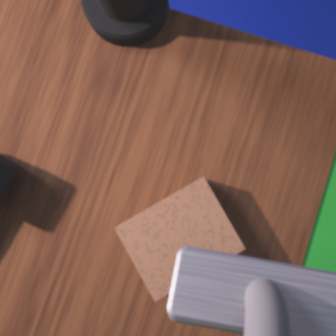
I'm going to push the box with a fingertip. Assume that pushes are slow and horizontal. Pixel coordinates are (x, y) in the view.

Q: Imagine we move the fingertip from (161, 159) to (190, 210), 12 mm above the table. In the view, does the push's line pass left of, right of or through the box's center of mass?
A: Right of it

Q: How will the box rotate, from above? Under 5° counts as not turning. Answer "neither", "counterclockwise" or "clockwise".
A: clockwise
